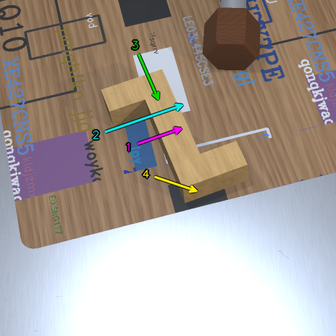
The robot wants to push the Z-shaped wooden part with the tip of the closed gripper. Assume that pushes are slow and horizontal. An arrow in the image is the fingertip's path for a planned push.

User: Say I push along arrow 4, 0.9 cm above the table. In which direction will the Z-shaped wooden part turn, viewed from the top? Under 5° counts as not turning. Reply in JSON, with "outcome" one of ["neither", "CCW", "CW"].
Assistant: {"outcome": "CCW"}
